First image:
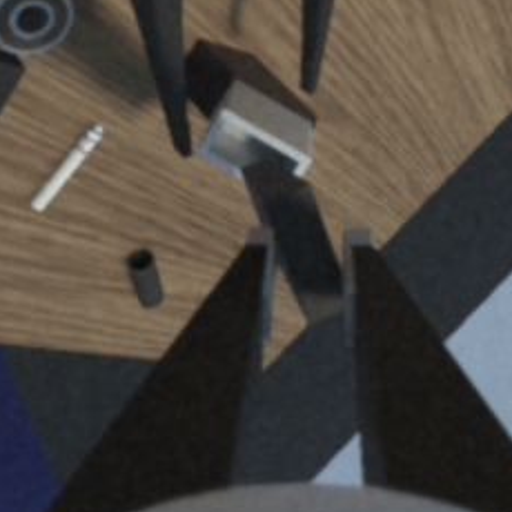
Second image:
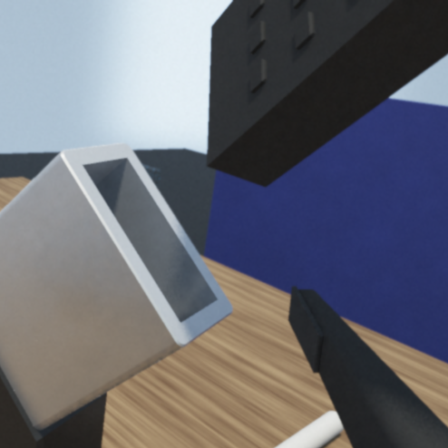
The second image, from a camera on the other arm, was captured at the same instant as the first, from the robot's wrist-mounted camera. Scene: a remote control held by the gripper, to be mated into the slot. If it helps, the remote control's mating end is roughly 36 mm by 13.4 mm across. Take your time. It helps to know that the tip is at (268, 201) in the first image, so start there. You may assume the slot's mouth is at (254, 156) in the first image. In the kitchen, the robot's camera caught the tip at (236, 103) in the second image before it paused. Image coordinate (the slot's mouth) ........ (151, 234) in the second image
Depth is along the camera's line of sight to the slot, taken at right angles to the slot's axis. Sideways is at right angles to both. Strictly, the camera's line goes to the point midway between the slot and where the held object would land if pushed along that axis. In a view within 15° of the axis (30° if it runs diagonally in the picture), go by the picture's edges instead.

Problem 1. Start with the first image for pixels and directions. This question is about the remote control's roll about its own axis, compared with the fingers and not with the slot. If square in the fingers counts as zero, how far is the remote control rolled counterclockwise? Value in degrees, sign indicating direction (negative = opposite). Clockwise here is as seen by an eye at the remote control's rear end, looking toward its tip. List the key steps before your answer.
Across its tip, its midline runs from (253, 206) to (282, 195)
Square in the fingers, that would run from (252, 201) to (283, 200)
So it's rolled about 21° counterclockwise
=> 21
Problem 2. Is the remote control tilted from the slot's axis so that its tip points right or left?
left
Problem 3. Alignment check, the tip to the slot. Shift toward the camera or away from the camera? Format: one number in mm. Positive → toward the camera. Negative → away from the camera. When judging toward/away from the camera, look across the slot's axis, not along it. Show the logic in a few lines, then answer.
The first image: tip at (268, 201), slot at (254, 156)
The second image: tip at (236, 103), slot at (151, 234)
Let g be the gap along the axis, d the offset away from the first image's camera, and s the offset to the right in the first image
s ≈ 9.9 mm
In the first image it looks 17.7 mm out along the axis: 0.39 g + 0.92 d - 0.04 s = 17.7
In the second image it looks 29.8 mm out along the axis: 0.85 g + 0.52 d - 0.11 s = 29.8
Solving: g = 32.8 mm, d = 5.8 mm
=> 5.8
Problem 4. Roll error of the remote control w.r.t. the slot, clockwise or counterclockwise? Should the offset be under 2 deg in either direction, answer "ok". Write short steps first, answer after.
Across its tip, its midline runs from (253, 206) to (282, 195)
Matched to the slot, that would run from (260, 214) to (275, 187)
So it's rolled about 39° clockwise
=> clockwise
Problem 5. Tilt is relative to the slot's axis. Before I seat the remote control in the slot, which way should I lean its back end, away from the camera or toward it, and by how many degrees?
Away from the camera, by 20 degrees.
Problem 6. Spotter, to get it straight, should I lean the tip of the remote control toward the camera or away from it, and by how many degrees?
Toward the camera, 20°
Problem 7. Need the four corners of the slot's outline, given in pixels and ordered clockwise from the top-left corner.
(226, 120), (300, 162), (280, 191), (207, 151)
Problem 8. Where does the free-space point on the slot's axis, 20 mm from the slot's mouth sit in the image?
(250, 173)
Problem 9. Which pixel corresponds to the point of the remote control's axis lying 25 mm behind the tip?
(274, 208)
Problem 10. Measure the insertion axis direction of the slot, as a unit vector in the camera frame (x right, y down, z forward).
[0.00, -0.32, 0.95]
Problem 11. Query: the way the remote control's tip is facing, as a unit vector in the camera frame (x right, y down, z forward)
[-0.17, 0.00, 0.99]
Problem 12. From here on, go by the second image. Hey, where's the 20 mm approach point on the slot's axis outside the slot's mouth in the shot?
(216, 185)
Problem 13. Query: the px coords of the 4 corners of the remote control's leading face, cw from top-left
(210, 27), (261, 50), (264, 188), (205, 167)
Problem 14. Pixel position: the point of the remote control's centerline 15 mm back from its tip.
(282, 58)
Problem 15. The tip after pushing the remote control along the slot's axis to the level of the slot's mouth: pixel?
(130, 192)
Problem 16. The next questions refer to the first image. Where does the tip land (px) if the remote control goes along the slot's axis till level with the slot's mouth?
(272, 170)
